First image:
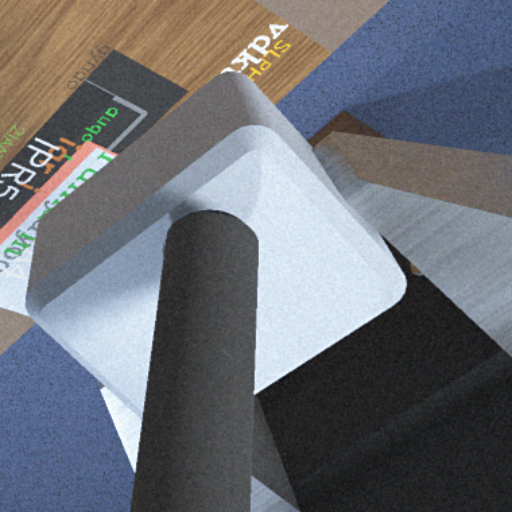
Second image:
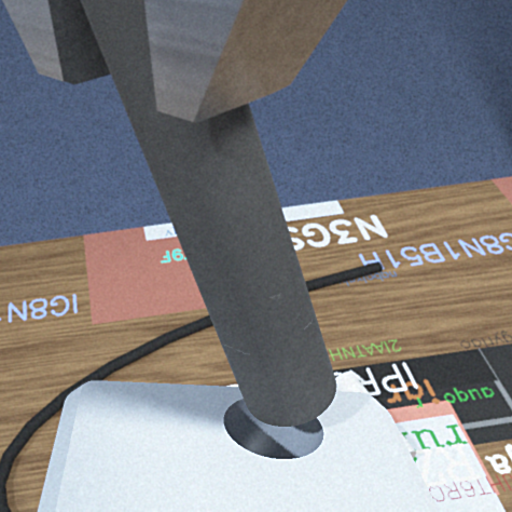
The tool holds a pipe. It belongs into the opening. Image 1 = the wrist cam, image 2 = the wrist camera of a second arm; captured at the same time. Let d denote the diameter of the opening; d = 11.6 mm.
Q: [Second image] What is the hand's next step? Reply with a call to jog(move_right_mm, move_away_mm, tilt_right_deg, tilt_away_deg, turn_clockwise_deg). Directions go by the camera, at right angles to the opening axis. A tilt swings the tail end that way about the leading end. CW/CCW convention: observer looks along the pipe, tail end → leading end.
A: jog(-1.5, -2.8, 18, 15, 0)
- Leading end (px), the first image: x=212, y=242
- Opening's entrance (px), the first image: x=208, y=250
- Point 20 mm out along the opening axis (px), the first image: x=230, y=350
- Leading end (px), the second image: x=289, y=388
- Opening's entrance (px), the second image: x=272, y=425
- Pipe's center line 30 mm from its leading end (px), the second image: x=213, y=178
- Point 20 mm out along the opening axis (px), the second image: x=287, y=269
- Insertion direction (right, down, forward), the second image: [-0.01, 0.95, 0.31]
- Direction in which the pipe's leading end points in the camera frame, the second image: [0.36, 0.83, 0.43]
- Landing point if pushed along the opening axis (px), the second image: x=286, y=413
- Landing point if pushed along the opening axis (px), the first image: x=208, y=228
